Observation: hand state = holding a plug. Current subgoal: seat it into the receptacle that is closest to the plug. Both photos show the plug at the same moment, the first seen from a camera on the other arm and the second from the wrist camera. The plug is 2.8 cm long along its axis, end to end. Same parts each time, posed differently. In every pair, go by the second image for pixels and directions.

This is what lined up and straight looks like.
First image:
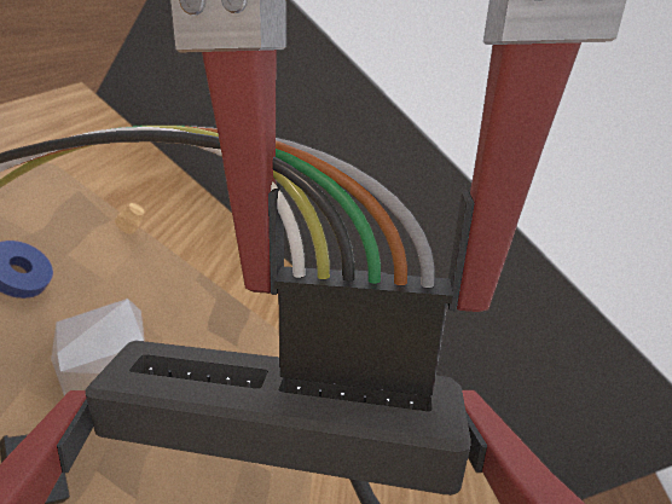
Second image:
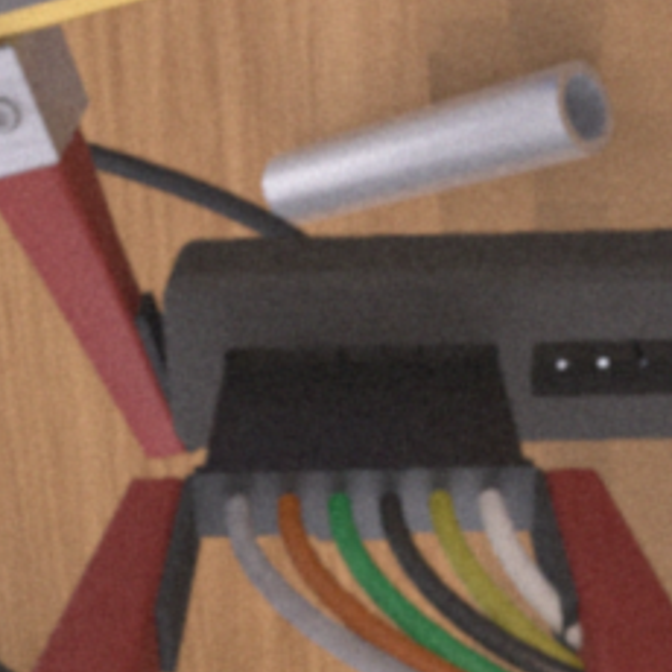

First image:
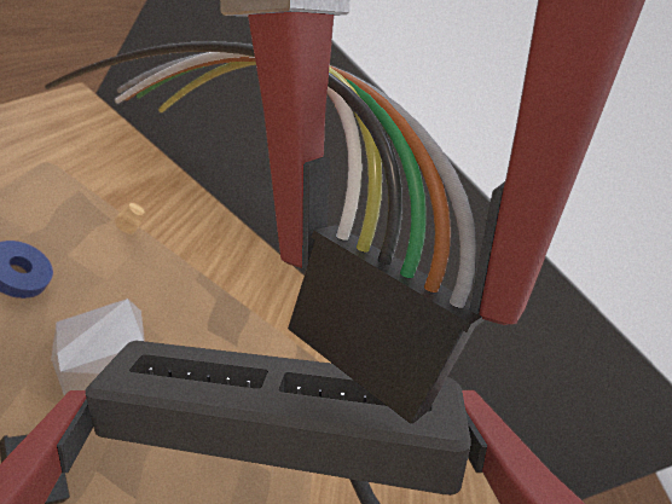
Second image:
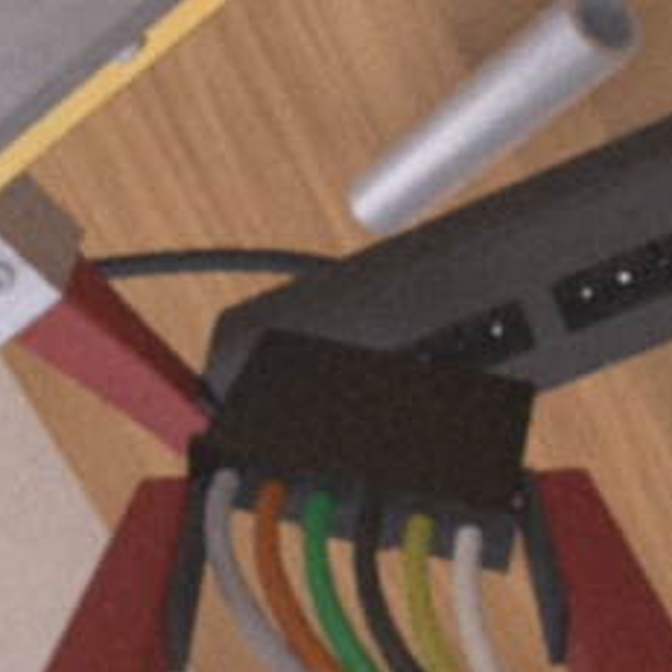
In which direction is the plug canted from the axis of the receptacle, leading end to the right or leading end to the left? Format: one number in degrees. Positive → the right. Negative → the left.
15

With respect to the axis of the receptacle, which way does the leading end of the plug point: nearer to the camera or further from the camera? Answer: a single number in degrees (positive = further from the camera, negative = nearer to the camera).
-5

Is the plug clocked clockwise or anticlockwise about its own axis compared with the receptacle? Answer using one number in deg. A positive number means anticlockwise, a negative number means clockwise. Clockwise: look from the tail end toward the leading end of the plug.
-31

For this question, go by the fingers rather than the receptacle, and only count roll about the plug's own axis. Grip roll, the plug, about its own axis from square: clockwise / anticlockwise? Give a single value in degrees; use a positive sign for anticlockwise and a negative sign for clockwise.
-6
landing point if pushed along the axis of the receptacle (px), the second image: (392, 340)
